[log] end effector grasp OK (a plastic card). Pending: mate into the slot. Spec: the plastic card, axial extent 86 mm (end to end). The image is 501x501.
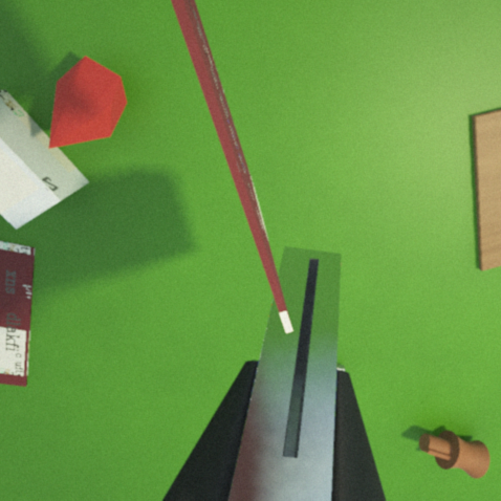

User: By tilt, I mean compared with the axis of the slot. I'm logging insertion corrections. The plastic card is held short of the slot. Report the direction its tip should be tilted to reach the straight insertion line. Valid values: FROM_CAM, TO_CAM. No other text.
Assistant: FROM_CAM
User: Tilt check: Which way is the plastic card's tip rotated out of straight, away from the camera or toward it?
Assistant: The tip is rotated 6° toward the camera.
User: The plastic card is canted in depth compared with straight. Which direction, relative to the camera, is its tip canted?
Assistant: Toward the camera
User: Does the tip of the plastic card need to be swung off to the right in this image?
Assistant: No.
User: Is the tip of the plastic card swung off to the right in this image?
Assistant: Yes.
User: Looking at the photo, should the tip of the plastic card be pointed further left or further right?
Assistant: It should be pointed further left.
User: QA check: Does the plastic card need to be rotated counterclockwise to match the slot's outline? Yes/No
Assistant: No
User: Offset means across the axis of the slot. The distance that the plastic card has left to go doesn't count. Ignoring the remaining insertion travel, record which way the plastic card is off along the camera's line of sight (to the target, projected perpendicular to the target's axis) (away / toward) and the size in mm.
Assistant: Toward, 1 mm
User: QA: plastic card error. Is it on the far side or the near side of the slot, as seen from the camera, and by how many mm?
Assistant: Near side, 1 mm
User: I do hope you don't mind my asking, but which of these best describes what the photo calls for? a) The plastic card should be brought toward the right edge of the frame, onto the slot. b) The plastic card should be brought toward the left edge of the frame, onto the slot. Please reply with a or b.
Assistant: a
